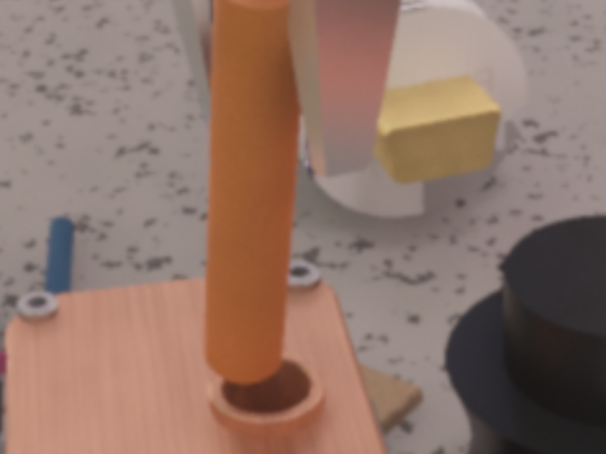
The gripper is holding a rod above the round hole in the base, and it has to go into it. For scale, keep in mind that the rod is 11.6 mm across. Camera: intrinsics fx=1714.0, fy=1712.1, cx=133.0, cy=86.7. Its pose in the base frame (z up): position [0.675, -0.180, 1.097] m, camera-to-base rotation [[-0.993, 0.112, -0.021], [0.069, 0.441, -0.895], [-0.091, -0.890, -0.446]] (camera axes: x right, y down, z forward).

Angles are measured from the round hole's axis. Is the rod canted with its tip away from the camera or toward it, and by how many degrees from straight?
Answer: Tip away from the camera, 16°
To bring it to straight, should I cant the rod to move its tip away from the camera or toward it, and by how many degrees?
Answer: Tip toward the camera, 16°
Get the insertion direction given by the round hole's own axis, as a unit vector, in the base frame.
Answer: [0.00, 0.00, -1.00]
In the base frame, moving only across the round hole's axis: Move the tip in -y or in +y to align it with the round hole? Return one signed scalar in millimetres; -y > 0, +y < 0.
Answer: -1
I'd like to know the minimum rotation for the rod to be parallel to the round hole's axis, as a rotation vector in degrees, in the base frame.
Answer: [16, 3, 0]
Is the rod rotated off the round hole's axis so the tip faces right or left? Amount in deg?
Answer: left, 5°
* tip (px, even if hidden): (243, 355)
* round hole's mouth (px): (266, 384)
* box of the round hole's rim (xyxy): [220, 357, 311, 412]
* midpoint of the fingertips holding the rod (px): (284, 150)
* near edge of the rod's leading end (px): (244, 382)
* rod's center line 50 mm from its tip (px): (255, 106)
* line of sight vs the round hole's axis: 53°
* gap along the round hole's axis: 5 mm
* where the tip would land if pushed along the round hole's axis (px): (245, 382)
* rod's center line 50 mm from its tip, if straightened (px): (219, 48)
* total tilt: 17°
